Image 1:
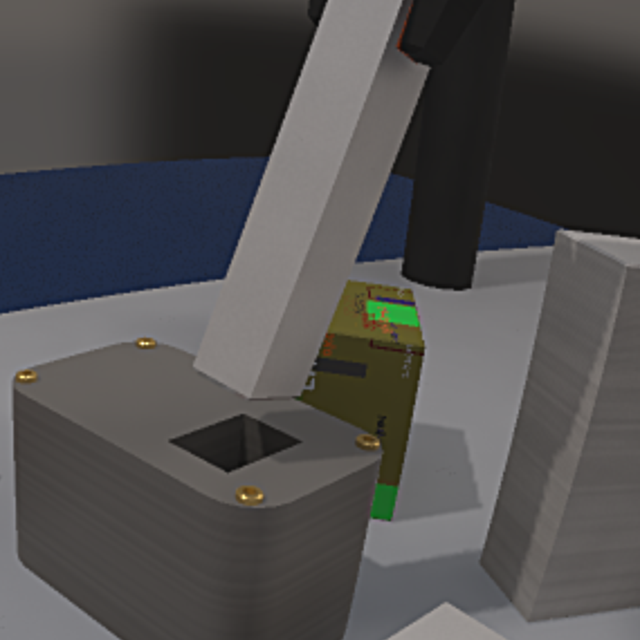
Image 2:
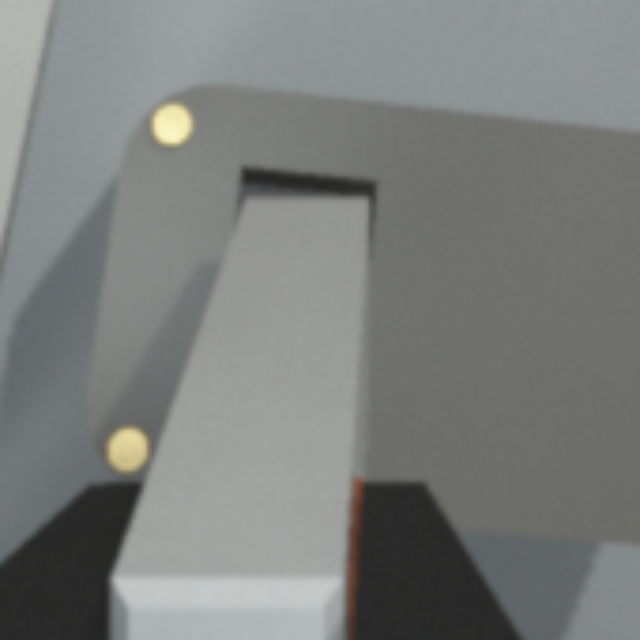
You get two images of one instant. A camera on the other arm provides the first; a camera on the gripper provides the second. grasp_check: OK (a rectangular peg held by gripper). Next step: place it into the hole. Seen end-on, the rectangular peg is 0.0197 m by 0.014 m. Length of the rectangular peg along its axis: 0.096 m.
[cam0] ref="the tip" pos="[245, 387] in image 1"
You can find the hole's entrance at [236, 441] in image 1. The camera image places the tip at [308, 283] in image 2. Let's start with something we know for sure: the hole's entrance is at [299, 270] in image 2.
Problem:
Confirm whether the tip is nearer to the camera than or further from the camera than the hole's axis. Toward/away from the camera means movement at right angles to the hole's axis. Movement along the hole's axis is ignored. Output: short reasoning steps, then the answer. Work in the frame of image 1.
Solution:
Tip at [245, 387], hole at [236, 441]
Gap along the axis ≈ 11.4 mm
Pushed straight in, it lands at [240, 439]
Its miss has a component of 2.5 px further from the camera
Scale that way ≈ 2.16 px/mm
Offset = 2.5 / 2.16 = 1.2 mm
Final answer: Further
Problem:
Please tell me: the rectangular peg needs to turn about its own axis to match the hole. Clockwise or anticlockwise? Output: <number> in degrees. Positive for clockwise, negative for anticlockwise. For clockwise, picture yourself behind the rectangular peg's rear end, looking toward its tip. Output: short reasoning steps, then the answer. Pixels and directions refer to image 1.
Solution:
Across its tip, its midline runs from [223, 374] to [269, 400]
Matched to the hole, that would run from [225, 374] to [267, 400]
So it's rolled about 7° anticlockwise
Final answer: 7
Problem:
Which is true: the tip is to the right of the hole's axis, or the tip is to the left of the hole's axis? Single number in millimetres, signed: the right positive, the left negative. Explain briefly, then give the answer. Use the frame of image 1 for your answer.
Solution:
Tip at [245, 387], hole at [236, 441]
Gap along the axis ≈ 11.4 mm
Pushed straight in, it lands at [240, 439]
Its miss has a component of 3.9 px to the right
Scale that way ≈ 4.97 px/mm
Offset = 3.9 / 4.97 = 0.8 mm
Final answer: 0.8
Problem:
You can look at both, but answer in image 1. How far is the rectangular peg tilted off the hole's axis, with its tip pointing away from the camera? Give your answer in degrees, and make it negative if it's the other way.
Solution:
-8
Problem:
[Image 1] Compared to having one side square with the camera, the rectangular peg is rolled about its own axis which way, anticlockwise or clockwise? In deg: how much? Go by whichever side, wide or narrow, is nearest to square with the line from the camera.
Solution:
Clockwise, 28°
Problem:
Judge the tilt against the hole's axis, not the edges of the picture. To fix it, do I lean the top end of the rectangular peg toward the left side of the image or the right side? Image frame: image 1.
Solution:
Left side
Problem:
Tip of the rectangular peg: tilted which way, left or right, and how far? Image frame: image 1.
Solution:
15° to the left
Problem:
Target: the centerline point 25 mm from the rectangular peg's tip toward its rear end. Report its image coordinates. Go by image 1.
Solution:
[291, 269]
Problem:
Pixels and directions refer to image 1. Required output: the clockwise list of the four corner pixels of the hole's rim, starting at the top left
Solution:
[167, 440], [243, 413], [303, 441], [227, 473]
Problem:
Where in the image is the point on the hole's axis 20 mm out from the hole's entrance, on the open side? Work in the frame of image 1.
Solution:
[245, 348]
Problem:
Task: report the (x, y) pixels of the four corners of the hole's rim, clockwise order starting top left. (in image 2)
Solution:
[241, 166], [377, 180], [358, 376], [217, 363]
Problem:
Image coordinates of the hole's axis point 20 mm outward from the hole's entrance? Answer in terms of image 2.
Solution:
[315, 270]
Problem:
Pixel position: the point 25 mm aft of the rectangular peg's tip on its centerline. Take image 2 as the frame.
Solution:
[295, 356]
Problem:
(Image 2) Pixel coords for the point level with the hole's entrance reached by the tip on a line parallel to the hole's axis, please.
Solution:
[299, 282]
